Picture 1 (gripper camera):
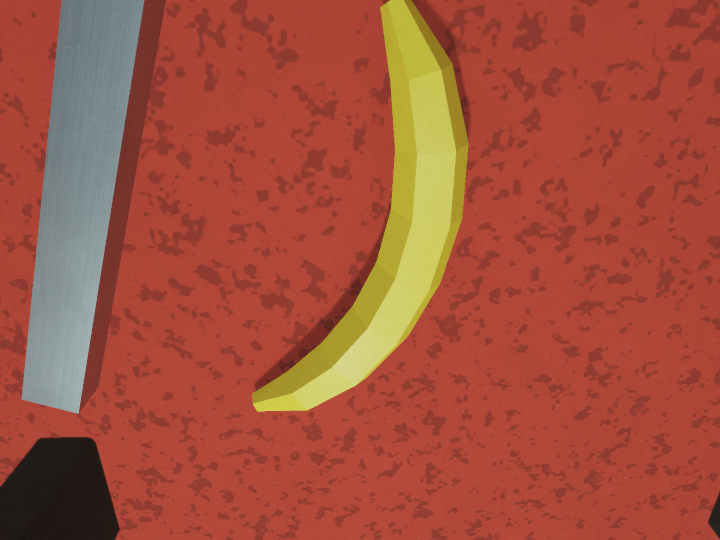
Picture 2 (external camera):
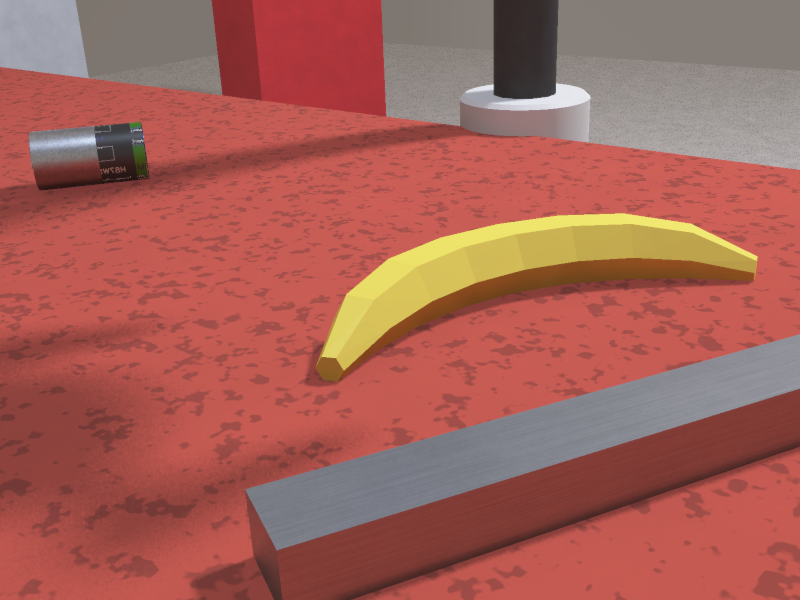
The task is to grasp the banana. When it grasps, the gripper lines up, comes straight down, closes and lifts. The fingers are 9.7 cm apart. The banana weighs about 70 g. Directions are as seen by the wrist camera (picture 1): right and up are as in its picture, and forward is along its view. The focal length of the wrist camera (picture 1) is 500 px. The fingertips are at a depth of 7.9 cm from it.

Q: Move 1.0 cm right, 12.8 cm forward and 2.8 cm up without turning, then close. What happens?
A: It's held firmly, and lifts cleanly.
